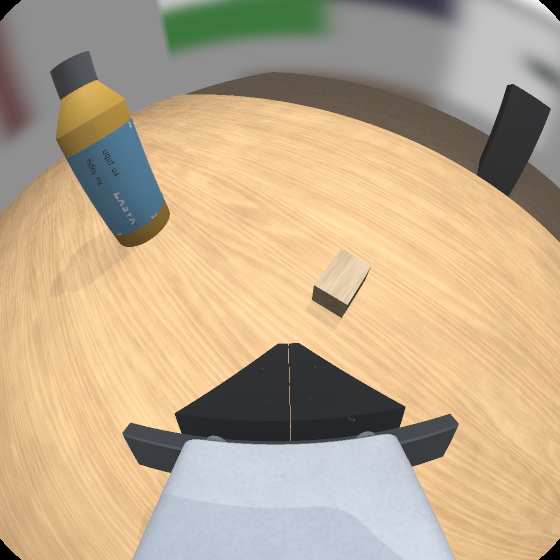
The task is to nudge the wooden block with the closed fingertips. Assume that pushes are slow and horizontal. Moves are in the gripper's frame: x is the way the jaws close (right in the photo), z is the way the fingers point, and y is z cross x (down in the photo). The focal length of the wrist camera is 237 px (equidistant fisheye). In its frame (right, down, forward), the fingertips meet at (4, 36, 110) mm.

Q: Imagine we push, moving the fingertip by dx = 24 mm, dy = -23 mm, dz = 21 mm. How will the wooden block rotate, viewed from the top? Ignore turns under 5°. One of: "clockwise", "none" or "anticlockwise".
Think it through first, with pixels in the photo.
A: The push goes from (288, 355) to (331, 298).
In the photo, it goes mostly up.
The center of mass is at (341, 282).
The push's line passes through the center of mass.
Pushing up, through the center of mass, slides it with almost no turn.
Answer: none
